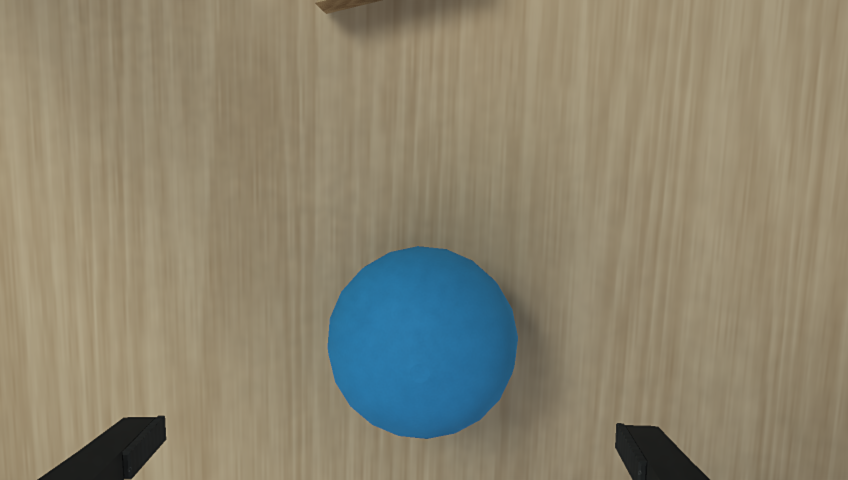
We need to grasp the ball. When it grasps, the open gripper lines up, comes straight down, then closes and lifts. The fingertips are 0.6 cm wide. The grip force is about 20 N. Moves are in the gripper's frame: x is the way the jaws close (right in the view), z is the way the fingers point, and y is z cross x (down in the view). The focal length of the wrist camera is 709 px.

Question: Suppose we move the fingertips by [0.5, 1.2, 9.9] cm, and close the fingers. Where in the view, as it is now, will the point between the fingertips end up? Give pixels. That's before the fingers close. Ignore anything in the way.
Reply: [423, 346]

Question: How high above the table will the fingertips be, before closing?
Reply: 4.0 cm

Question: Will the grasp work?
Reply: Yes

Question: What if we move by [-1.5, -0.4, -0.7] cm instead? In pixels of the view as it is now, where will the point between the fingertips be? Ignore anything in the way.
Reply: [315, 424]

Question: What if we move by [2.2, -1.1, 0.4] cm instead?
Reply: [489, 380]
